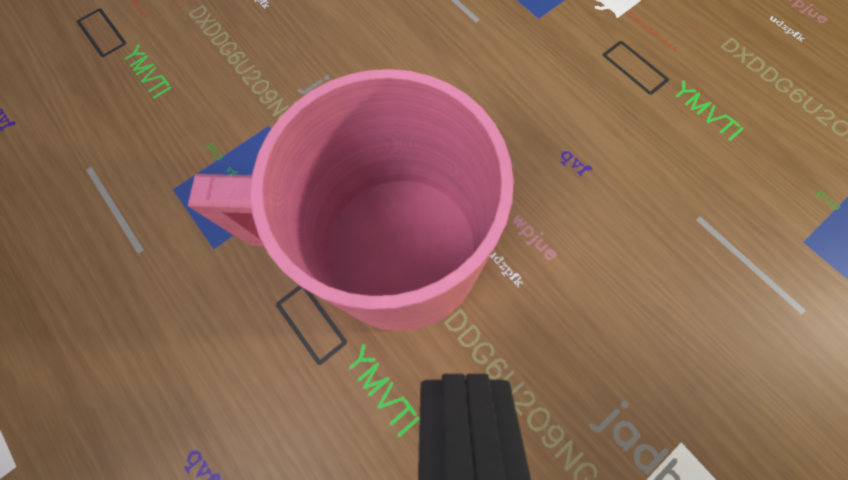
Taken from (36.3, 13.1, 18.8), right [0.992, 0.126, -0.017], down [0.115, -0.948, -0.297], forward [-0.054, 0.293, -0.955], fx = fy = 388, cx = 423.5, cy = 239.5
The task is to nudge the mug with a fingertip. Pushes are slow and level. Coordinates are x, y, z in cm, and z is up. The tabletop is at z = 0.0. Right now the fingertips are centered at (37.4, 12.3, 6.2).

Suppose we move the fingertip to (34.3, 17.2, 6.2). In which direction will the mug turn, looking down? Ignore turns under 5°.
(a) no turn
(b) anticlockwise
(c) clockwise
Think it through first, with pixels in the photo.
The push goes from (464, 393) to (387, 229).
In the photo, it goes mostly up.
The center of mass is at (381, 227). Projected to the push's height, it's at (371, 201).
The push's line passes through the center of mass.
Pushing up, through the center of mass, slides it with almost no turn.
Answer: a

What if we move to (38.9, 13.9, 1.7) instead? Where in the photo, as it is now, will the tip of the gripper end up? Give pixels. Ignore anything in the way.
(494, 349)

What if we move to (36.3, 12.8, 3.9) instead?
(430, 369)

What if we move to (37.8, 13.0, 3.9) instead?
(472, 369)

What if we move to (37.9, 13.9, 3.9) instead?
(476, 342)

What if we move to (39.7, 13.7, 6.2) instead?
(541, 355)

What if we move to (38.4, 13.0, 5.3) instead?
(492, 370)

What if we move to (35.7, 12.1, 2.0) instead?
(412, 383)
